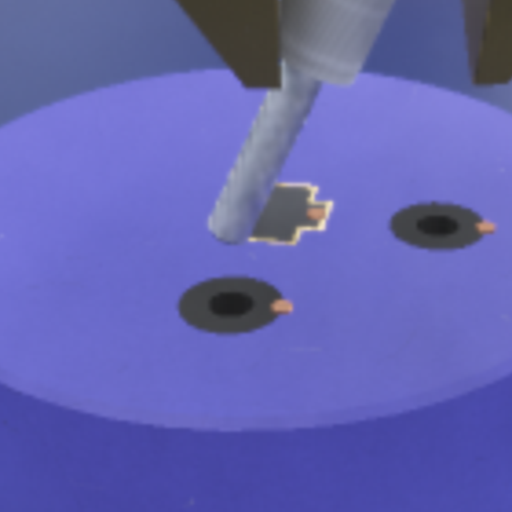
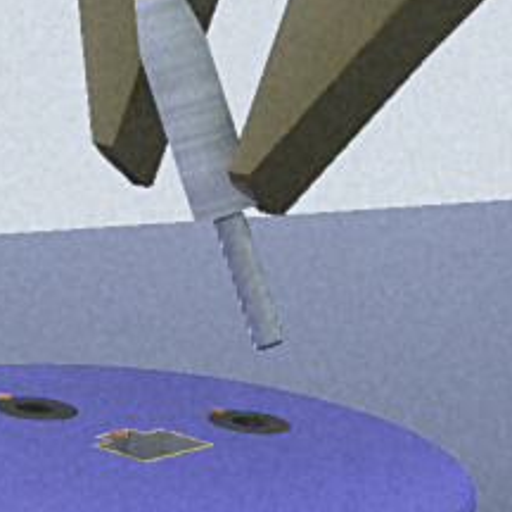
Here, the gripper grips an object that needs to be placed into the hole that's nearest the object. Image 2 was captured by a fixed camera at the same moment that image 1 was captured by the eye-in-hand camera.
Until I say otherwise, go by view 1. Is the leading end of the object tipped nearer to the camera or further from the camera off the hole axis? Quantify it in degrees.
2 deg nearer
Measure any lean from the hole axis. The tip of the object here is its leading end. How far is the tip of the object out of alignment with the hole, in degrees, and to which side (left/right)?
26 degrees, left
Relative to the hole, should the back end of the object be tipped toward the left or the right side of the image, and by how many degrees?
Toward the left side, 26 degrees
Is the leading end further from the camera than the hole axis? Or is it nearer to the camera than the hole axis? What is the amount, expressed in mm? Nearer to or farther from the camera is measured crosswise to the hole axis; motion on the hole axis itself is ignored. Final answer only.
3.3 mm nearer
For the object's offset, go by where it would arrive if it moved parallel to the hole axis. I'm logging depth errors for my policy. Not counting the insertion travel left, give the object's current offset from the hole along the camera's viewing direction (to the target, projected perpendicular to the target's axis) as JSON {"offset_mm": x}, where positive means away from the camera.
{"offset_mm": -3.3}
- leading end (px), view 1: [225, 236]
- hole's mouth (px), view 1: [231, 304]
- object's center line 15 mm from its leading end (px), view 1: [294, 91]
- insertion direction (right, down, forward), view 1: [0.00, 0.78, 0.63]
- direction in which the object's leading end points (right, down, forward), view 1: [-0.43, 0.75, 0.51]
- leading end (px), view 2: [270, 346]
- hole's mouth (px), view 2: [249, 422]
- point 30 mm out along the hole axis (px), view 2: [281, 194]
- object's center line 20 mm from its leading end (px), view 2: [222, 198]
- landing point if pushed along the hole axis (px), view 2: [260, 417]
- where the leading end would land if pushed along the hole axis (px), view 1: [230, 323]
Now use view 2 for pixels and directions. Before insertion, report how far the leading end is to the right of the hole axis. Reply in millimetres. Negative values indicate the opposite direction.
1.3
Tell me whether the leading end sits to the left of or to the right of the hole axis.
right
